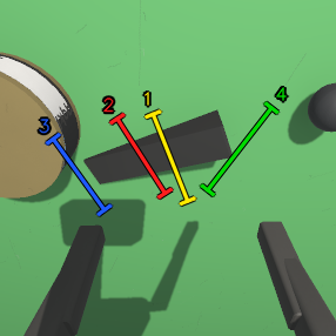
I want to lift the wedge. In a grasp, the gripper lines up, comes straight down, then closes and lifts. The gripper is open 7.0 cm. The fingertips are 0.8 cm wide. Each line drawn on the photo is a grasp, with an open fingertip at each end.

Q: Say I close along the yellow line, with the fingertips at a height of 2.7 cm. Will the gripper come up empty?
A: Yes
